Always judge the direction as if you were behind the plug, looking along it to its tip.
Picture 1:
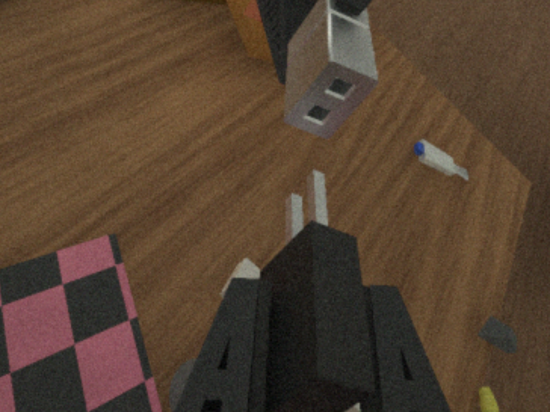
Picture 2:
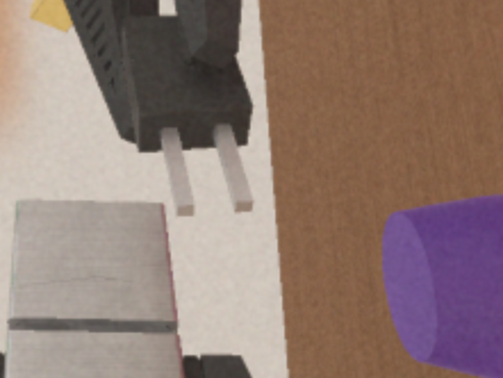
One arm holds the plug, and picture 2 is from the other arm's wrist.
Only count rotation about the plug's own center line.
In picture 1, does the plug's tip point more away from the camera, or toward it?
away
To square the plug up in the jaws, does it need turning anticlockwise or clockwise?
anticlockwise
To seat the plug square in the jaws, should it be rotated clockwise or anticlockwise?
anticlockwise
